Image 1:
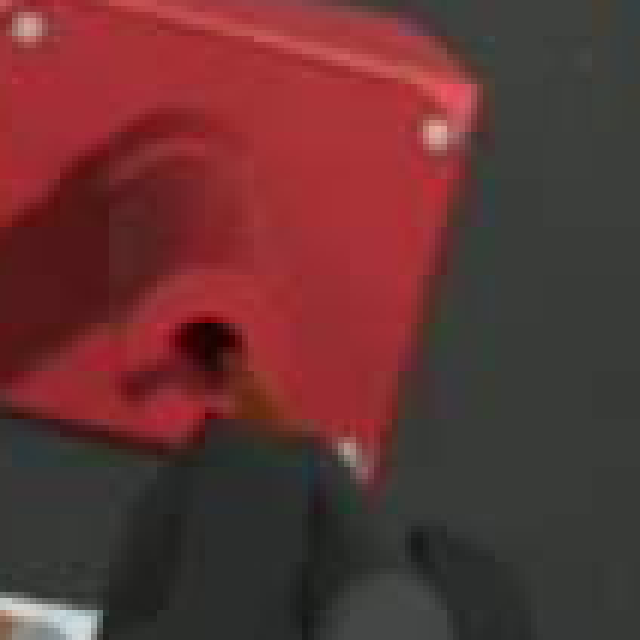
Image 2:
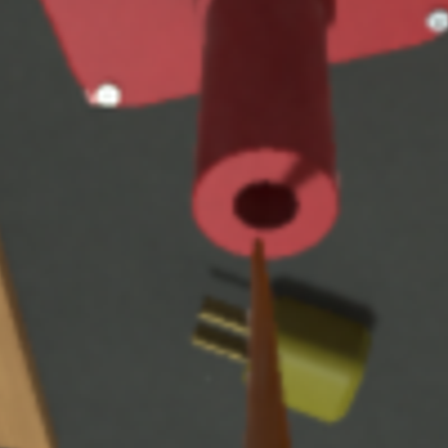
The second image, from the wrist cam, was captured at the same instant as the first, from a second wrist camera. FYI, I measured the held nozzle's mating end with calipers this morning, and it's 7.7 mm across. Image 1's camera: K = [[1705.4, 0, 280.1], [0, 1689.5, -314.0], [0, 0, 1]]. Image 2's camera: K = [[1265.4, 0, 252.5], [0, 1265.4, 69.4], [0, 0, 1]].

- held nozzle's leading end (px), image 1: (228, 356)
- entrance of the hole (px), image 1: (205, 357)
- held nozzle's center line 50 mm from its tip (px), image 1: (303, 497)
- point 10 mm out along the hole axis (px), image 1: (211, 394)
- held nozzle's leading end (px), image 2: (257, 241)
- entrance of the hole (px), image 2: (265, 205)
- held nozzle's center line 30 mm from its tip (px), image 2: (267, 435)
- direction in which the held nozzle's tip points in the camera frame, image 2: [-0.04, -0.70, 0.71]
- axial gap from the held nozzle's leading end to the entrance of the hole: 4.4 mm
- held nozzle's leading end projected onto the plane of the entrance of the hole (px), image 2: (257, 220)
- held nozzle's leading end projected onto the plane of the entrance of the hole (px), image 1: (225, 341)
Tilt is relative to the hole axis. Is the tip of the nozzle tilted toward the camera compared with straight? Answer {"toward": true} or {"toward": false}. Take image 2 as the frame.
{"toward": true}
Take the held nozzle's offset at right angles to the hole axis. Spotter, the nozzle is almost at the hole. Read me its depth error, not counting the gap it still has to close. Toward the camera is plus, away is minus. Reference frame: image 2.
-2.8 mm
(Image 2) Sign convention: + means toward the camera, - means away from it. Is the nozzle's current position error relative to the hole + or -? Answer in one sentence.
The error is -.
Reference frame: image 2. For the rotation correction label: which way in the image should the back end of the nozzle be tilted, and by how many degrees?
Left, 2°
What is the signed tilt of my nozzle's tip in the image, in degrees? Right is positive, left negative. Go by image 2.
-2°
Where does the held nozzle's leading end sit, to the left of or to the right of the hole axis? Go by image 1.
right
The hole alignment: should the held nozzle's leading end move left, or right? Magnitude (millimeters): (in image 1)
left, 2.7 mm
